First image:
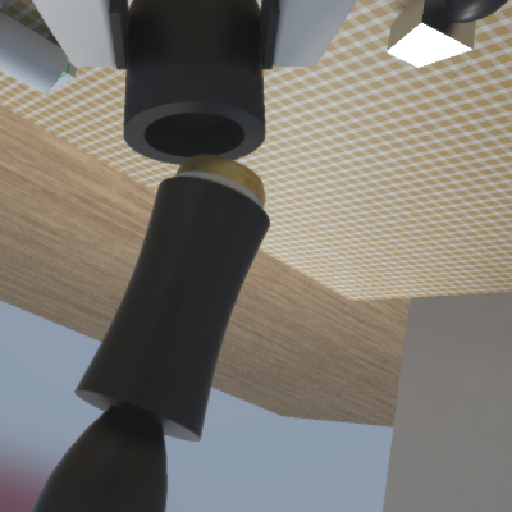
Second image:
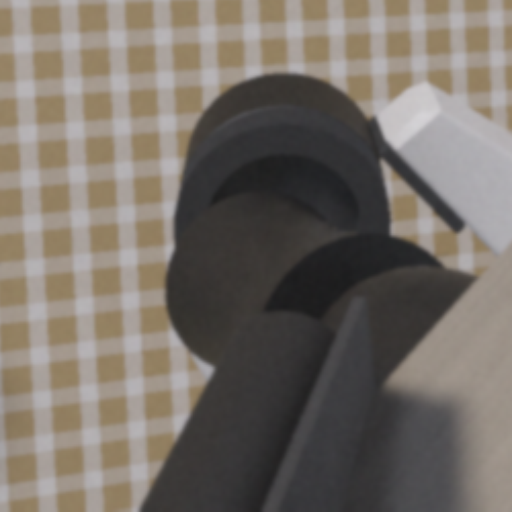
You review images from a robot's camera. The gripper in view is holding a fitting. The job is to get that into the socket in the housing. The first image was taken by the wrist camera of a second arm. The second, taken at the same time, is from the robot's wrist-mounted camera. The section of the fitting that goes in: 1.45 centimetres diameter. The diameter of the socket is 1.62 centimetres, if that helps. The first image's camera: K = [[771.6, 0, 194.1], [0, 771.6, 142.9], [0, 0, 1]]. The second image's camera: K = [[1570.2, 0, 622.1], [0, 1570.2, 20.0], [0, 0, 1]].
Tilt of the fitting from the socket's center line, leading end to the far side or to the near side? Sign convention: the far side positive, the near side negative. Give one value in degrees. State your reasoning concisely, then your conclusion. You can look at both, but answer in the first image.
If it were straight, the fitting would be seen about 67° from end-on
It's seen about 65° from end-on
Its back end leans 67 - 65 = 2° to the near side, so its leading end points to the far side
=> 2
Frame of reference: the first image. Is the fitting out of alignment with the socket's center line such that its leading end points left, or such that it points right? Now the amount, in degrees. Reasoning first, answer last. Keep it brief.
Leading end at (224,176)
30 mm back along its center line: (157,358)
If it were straight, that would be at (228,373)
The difference has a component of 70.4 px left
At about 7.15 px/mm, that's 70.4 / 7.15 = 9.8 mm
Its back end leans asin(9.8 / 30) = 19° that way, so its leading end points right
=> 19 deg right
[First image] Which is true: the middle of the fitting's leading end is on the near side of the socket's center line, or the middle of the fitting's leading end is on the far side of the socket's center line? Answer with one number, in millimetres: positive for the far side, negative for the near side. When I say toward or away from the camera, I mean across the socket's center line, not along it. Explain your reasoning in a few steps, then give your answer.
The first image: leading end at (224,176), socket at (194,136)
The second image: leading end at (242,273), socket at (283,227)
Let g be the gap along the axis, d the offset away from the first image's camera, and s the offset to the right in the first image
s ≈ 4.7 mm
In the first image it looks 6.3 mm out along the axis: 0.9 g + 0.44 d - 0.01 s = 6.3
In the second image it looks 4.6 mm out along the axis: 0.33 g - 0.69 d + 0.64 s = 4.6
Solving: g = 6.6 mm, d = 0.9 mm
=> 0.9
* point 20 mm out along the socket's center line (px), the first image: (194,256)
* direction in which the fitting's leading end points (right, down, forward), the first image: [0.33, -0.83, 0.45]
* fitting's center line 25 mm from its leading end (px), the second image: (316,316)
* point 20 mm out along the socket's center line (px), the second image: (284,297)
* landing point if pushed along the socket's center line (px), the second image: (244,251)
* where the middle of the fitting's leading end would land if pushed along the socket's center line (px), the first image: (224,138)
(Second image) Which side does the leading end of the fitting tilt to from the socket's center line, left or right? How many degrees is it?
16 deg left
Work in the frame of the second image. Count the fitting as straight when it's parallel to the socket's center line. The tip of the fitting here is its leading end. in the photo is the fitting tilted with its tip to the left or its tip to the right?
left
